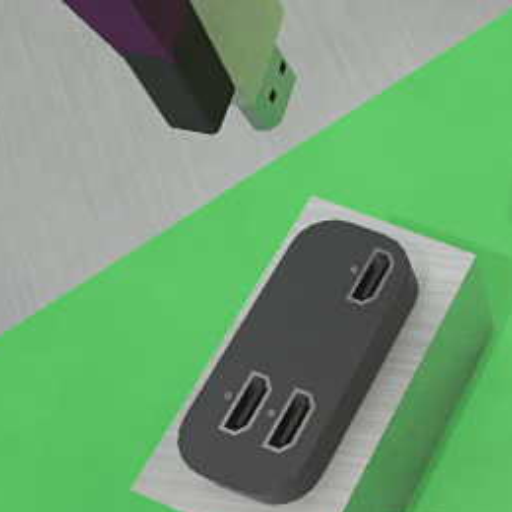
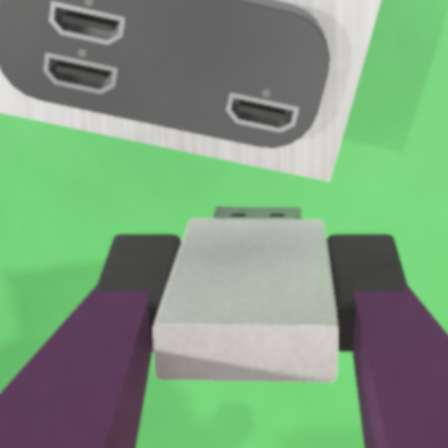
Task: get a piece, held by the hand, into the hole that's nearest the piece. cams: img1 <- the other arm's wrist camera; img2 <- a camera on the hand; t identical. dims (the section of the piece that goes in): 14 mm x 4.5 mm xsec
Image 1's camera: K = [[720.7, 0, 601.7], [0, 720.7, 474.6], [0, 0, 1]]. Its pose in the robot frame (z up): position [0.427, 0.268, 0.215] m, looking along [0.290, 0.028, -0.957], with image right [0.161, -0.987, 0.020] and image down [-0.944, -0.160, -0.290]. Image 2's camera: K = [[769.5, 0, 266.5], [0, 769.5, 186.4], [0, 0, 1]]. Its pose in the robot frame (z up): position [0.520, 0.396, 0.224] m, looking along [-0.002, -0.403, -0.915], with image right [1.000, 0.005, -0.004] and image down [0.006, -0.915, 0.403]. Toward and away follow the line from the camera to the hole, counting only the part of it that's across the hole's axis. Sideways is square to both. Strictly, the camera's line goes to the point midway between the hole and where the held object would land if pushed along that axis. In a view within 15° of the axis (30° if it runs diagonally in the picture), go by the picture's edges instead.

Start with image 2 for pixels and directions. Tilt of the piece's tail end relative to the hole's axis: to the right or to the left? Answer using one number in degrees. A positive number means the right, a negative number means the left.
-1
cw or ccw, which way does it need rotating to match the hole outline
cw
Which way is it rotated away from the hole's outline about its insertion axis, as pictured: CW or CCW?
CCW
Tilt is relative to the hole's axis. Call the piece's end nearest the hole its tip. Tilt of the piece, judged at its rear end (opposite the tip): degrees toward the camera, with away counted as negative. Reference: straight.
6°
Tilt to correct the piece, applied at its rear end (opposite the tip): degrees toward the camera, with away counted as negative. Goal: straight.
-6°
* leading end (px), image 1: (278, 100)
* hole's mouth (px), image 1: (372, 277)
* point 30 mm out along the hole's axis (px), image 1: (333, 200)
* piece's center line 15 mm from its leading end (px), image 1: (230, 26)
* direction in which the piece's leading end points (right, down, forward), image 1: [0.08, 0.29, 0.95]
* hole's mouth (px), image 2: (261, 113)
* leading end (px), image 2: (258, 219)
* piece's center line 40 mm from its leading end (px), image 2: (246, 340)
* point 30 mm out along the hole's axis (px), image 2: (259, 162)
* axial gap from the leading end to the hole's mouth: 57.2 mm
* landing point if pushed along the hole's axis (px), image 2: (262, 110)
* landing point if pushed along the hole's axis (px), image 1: (369, 276)
